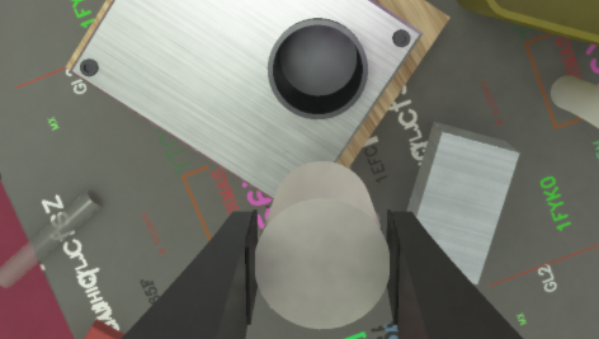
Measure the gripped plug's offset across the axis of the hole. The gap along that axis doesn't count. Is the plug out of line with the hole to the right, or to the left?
right
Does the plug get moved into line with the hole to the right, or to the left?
left
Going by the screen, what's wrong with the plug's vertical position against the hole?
It's low
